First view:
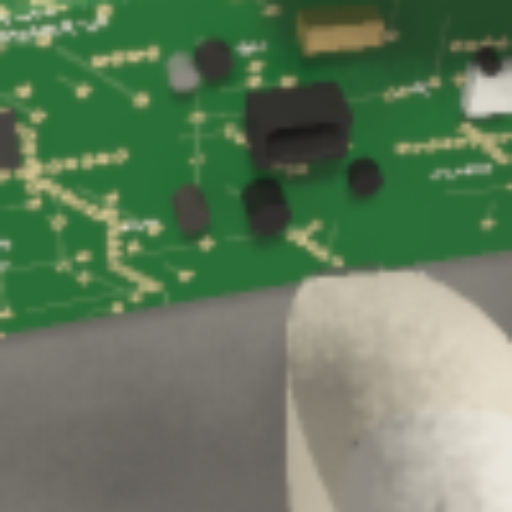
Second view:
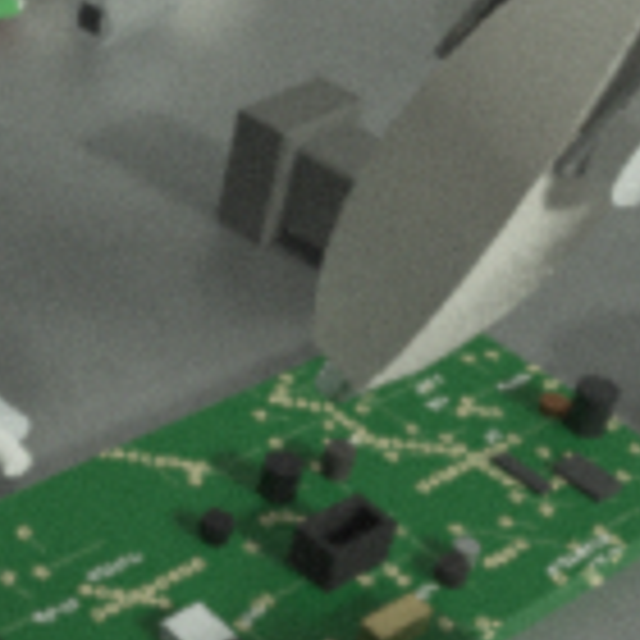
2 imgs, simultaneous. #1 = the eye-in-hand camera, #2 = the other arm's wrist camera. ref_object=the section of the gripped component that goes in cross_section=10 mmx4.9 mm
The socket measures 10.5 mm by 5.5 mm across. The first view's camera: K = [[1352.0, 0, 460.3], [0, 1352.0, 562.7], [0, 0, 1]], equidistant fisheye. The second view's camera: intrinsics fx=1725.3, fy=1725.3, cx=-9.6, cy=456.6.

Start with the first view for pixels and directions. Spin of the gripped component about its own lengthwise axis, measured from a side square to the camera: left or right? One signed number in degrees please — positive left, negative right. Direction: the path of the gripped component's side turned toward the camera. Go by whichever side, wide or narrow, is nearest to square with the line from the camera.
-17
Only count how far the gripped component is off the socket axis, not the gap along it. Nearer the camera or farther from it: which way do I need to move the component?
Nearer the camera.
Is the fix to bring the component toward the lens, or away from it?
Toward the lens, 6.3 mm.
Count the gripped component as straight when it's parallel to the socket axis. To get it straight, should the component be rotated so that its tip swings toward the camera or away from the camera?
Toward the camera
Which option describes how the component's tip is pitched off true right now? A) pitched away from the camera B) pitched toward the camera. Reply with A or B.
A
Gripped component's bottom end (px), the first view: x=348, y=280
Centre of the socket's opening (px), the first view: x=303, y=141
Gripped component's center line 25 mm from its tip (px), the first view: x=387, y=390
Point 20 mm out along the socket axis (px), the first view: x=343, y=239
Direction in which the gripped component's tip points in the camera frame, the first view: [-0.25, -0.68, 0.69]
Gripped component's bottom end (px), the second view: x=343, y=386
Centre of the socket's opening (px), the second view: x=347, y=524
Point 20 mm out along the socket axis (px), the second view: x=379, y=417
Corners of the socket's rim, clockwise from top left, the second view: x=309, y=526, x=358, y=500, x=385, y=521, x=336, y=548
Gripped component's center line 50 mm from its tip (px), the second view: x=545, y=110
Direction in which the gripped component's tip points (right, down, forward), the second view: [-0.34, 0.63, 0.70]
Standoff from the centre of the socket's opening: 0.0215 m
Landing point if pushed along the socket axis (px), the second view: x=312, y=501
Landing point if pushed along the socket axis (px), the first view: x=306, y=174
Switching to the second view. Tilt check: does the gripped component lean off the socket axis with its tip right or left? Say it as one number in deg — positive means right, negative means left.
-16
